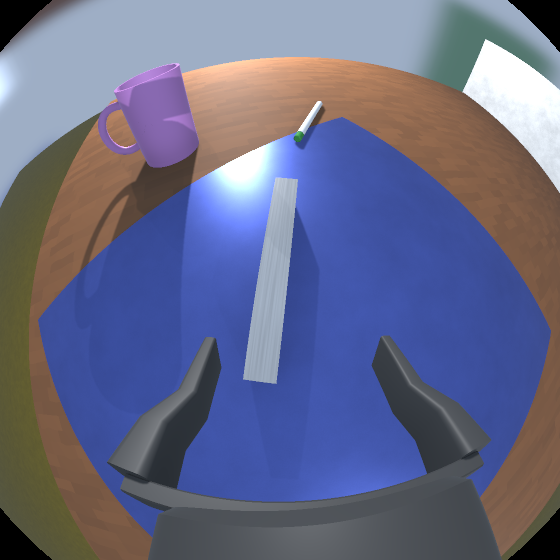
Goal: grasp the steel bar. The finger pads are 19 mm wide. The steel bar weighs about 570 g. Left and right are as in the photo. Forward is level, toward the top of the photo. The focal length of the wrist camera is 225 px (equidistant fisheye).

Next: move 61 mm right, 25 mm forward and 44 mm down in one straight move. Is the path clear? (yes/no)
no
